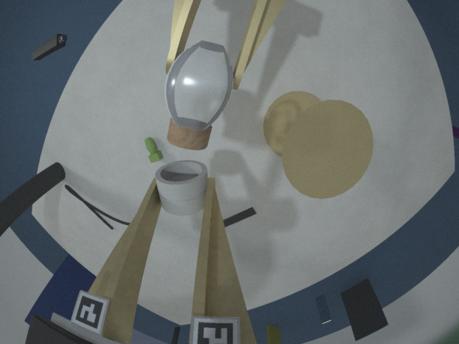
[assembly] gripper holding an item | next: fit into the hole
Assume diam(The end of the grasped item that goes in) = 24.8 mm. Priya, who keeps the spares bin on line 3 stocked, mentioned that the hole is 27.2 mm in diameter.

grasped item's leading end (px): (187, 143)
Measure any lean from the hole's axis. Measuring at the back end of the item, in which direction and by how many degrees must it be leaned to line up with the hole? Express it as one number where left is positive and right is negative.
+16.6°
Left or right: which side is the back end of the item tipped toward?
Right
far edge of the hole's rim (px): (180, 162)
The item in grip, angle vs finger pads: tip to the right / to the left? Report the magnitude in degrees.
0.0 degrees
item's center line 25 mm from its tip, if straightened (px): (183, 101)
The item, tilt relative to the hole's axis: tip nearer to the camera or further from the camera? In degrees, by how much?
nearer, 0.9 degrees
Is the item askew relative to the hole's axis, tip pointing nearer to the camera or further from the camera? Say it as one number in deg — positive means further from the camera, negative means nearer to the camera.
-0.9
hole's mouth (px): (181, 170)
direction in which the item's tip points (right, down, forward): [-0.26, 0.89, 0.37]
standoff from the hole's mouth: 0.0183 m
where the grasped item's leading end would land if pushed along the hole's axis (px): (189, 170)
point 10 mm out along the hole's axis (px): (179, 156)
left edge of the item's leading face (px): (167, 139)
